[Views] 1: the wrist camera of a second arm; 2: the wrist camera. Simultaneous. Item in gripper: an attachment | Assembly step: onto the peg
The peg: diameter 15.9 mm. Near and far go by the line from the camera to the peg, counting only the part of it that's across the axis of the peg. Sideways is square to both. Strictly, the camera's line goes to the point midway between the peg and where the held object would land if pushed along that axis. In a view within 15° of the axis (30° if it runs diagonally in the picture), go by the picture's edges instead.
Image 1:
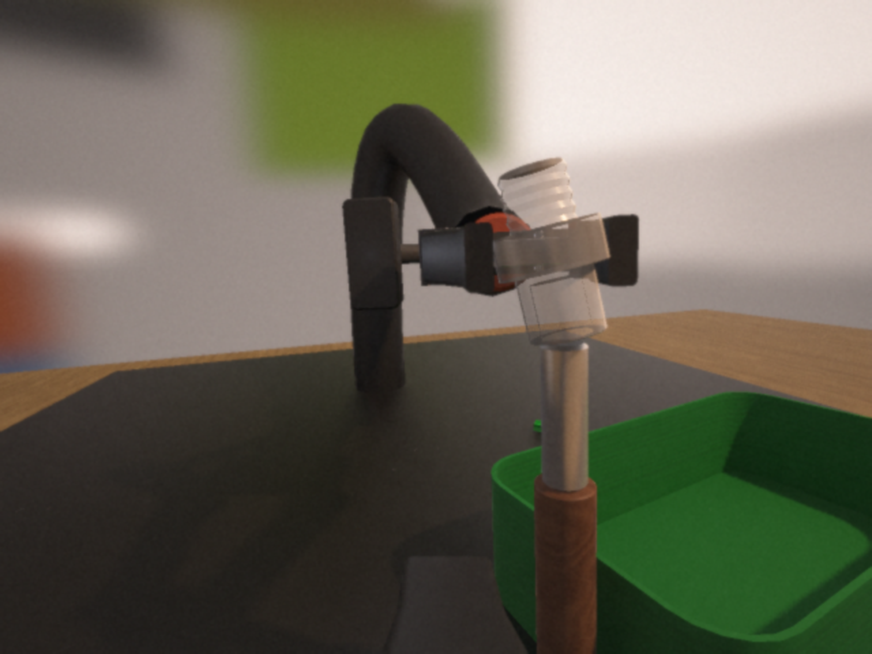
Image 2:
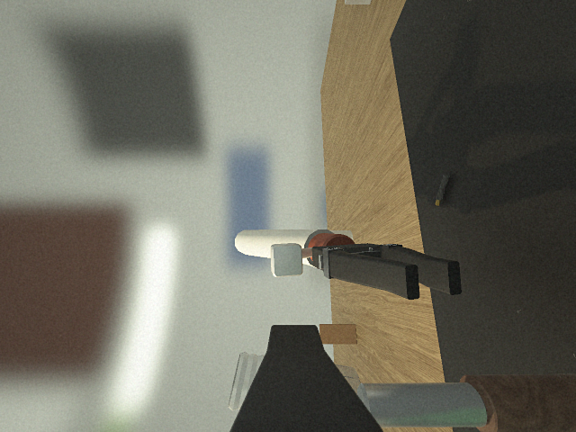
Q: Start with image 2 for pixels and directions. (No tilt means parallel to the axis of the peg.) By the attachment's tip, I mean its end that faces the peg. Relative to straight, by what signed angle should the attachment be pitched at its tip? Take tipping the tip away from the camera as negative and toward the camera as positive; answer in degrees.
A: +8.5°
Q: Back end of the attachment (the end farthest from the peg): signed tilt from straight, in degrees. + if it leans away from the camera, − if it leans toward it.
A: -8.5°
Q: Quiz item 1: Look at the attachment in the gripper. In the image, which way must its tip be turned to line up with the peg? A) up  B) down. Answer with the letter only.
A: A
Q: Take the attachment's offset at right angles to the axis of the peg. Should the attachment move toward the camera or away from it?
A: toward
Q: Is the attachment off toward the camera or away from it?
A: away
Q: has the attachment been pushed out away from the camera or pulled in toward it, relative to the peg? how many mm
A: pushed out away from the camera, 3 mm
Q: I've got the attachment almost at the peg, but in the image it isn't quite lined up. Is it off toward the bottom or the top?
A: top
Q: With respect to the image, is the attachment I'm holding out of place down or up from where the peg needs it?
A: up
